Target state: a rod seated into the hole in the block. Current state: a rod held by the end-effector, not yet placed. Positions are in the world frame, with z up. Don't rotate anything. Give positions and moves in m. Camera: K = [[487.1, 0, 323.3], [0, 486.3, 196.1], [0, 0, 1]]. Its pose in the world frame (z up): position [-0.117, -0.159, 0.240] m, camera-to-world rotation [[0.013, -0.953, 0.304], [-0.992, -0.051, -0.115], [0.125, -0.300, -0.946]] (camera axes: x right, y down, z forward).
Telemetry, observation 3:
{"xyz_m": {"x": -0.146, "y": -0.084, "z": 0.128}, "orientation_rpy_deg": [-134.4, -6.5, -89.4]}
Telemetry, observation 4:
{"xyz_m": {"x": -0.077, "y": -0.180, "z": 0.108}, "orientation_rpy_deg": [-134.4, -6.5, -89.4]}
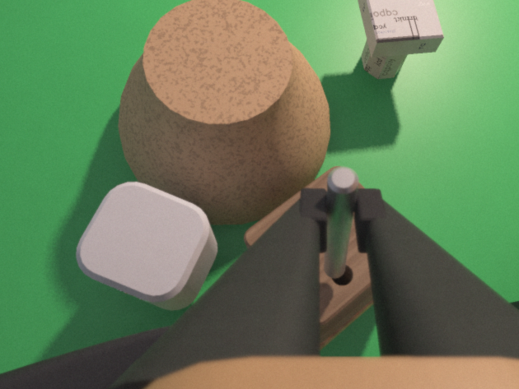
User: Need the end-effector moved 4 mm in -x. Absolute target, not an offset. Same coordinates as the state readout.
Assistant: {"x": -0.081, "y": -0.180, "z": 0.108}
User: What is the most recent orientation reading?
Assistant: [-134.4, -6.5, -89.4]
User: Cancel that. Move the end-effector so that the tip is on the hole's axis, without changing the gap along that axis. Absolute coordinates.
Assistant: {"x": -0.077, "y": -0.183, "z": 0.108}
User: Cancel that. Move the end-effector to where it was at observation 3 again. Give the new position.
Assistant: {"x": -0.146, "y": -0.084, "z": 0.128}
